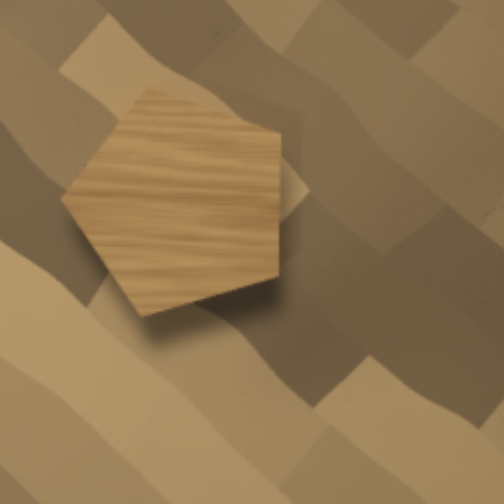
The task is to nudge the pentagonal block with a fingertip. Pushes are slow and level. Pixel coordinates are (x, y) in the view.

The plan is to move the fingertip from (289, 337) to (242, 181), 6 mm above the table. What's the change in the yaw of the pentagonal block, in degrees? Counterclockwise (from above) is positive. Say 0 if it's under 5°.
41
